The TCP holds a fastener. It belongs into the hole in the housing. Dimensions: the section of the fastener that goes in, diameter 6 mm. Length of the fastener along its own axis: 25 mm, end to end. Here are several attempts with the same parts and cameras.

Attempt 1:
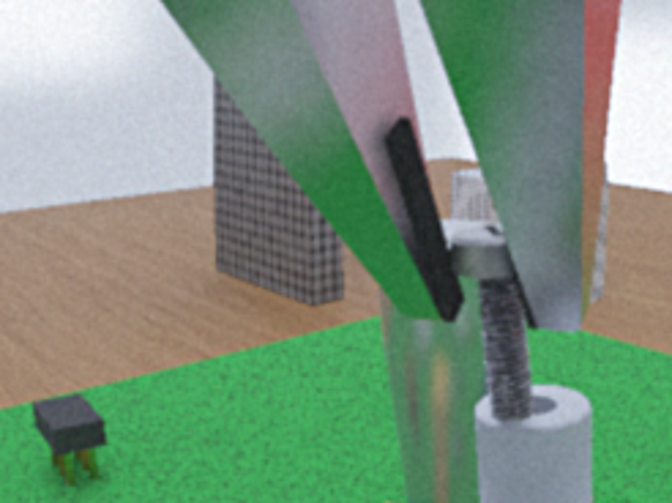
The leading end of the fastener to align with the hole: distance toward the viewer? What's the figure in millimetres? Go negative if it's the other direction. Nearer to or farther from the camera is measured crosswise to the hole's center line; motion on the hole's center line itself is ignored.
-8

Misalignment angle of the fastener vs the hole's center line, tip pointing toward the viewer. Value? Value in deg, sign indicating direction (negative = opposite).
1
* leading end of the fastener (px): [512, 415]
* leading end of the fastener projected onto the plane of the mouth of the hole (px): [513, 428]
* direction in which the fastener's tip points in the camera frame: [0.09, 0.98, 0.16]
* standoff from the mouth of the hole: 2 mm

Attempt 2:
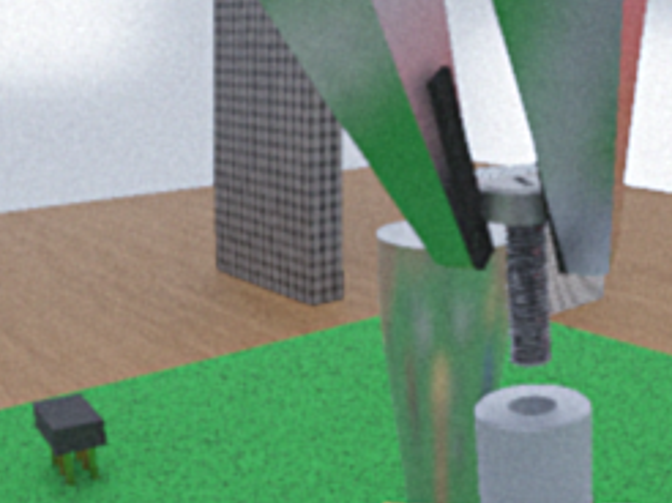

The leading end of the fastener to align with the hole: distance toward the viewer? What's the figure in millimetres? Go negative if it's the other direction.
0

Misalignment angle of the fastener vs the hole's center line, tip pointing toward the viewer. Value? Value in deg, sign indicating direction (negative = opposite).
0
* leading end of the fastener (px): [530, 360]
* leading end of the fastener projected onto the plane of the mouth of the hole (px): [532, 405]
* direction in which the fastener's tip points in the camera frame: [0.04, 0.98, 0.18]
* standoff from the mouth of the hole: 7 mm

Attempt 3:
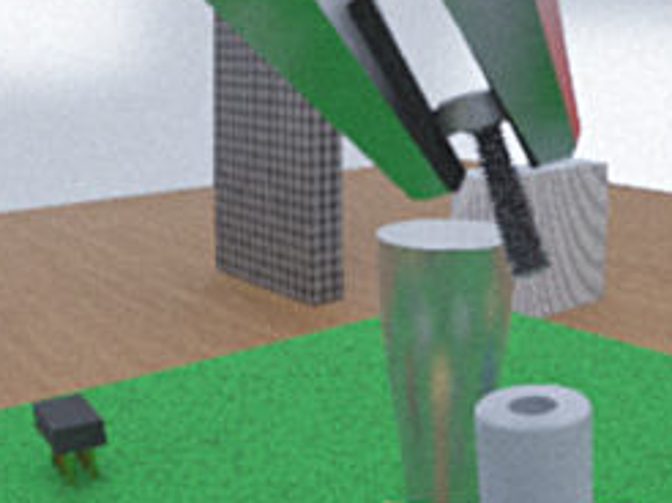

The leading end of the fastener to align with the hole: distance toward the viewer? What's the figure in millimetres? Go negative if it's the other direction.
-2

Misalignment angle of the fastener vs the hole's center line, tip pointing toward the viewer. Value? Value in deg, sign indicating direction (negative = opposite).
6
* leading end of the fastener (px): [532, 272]
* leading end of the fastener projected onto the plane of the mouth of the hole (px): [537, 411]
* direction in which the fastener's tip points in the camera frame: [0.30, 0.95, 0.08]
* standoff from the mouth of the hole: 20 mm

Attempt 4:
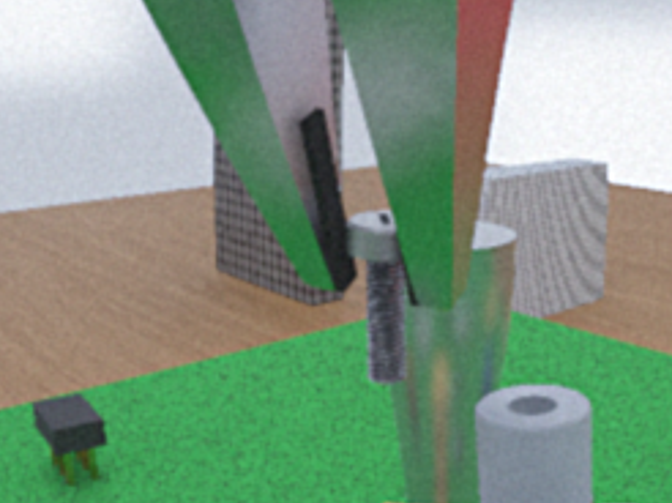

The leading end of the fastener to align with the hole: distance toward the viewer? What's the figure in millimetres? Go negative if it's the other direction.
14

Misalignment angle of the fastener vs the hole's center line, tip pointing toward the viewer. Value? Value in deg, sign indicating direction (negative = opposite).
-3
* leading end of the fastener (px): [386, 377]
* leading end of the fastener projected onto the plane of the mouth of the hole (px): [387, 379]
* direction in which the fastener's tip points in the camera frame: [-0.03, 0.97, 0.22]
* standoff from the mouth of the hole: 0 mm
